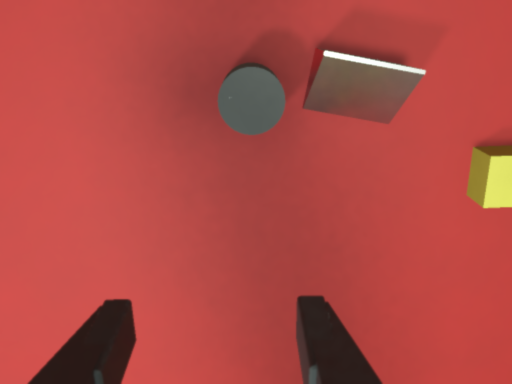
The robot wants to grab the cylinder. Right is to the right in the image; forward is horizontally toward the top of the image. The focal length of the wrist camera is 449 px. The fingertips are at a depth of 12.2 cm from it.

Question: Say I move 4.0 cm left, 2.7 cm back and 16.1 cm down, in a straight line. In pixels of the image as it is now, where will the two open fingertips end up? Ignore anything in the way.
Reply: (135, 198) and (205, 197)

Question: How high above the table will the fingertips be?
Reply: 1.4 cm

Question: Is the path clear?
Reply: Yes

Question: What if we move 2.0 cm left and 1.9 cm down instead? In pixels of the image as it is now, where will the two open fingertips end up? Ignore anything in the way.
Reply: (83, 283) and (225, 280)

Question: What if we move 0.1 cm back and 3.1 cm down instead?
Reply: (156, 265) and (286, 263)

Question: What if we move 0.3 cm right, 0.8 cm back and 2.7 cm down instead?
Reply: (165, 290) and (297, 287)

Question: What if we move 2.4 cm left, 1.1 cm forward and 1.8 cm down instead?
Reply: (63, 252) and (210, 250)

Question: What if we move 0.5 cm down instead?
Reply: (139, 309) and (294, 306)

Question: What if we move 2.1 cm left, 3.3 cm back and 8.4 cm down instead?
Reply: (138, 269) and (231, 267)
